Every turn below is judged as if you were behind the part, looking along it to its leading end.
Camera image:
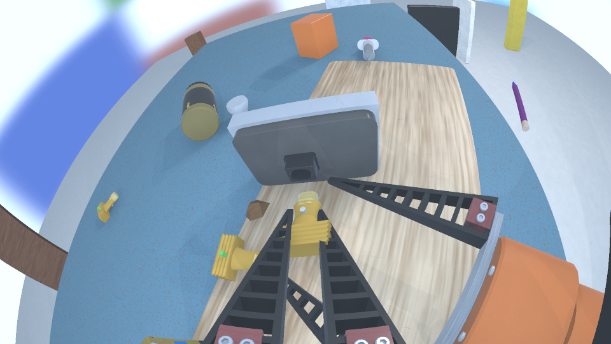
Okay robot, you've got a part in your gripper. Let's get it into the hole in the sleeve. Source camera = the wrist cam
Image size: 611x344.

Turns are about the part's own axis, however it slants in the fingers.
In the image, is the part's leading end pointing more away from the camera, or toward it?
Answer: Away
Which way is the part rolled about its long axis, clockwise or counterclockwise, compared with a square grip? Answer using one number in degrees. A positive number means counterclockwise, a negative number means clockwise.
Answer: 18.9
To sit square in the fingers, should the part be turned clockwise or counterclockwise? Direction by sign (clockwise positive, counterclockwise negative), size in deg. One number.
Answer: 18.9
